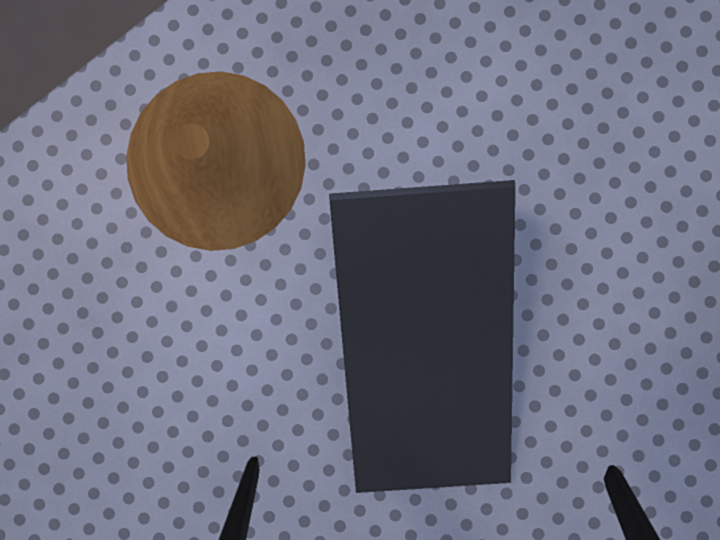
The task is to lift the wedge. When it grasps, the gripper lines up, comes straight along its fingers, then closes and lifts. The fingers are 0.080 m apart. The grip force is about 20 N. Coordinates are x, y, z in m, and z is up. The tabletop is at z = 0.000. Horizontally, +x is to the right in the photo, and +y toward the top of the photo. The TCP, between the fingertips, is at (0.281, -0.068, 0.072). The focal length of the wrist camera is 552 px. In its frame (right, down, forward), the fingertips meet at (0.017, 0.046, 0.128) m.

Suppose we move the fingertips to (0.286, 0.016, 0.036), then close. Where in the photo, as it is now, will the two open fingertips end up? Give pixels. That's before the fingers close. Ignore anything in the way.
(302, 144) and (570, 148)

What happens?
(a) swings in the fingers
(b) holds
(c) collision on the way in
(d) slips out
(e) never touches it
e
